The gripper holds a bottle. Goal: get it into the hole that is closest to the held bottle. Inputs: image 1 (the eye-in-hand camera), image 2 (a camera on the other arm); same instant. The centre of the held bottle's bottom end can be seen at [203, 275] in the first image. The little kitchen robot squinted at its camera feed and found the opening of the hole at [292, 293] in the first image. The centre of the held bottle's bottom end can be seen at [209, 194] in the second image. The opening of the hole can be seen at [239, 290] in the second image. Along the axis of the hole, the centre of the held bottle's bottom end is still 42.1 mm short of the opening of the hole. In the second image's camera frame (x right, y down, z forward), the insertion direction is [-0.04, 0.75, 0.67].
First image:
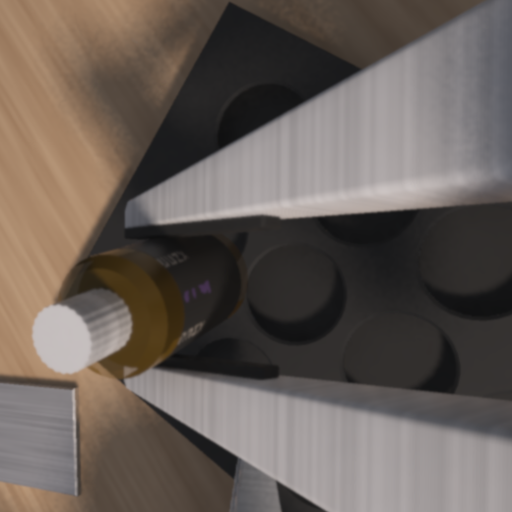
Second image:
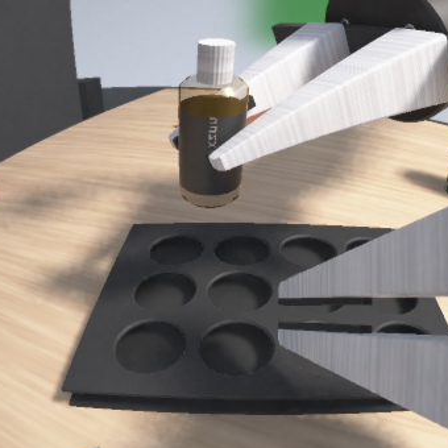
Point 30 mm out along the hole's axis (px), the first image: [256, 301]
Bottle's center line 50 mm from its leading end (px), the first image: [74, 333]
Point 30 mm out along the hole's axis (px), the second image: [238, 225]
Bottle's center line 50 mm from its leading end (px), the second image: [215, 53]
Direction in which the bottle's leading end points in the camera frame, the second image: [-0.11, 0.65, 0.75]
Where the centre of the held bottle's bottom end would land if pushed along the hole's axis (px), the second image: [215, 288]
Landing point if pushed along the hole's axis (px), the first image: [264, 270]
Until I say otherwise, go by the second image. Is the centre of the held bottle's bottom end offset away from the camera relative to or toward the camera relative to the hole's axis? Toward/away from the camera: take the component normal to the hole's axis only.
Away
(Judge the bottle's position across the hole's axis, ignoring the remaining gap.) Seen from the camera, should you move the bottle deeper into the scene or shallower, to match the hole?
Shallower
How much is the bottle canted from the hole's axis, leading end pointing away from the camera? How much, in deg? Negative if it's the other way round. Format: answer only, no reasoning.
8
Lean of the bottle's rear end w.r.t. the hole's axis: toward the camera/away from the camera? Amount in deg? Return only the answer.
Toward, 8 deg
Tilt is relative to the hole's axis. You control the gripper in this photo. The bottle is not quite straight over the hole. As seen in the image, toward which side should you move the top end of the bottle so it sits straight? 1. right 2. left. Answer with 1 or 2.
2
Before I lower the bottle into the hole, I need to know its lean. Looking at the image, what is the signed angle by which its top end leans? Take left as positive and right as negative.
-3°
